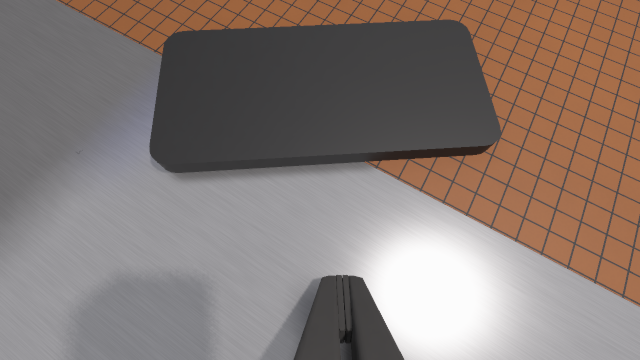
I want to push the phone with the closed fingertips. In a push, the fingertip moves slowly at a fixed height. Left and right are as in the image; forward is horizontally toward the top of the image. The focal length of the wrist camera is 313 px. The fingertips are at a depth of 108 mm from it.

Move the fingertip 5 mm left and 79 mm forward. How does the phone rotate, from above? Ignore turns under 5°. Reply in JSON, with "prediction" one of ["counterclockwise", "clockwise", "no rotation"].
{"prediction": "no rotation"}

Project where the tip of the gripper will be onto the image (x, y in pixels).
(326, 91)
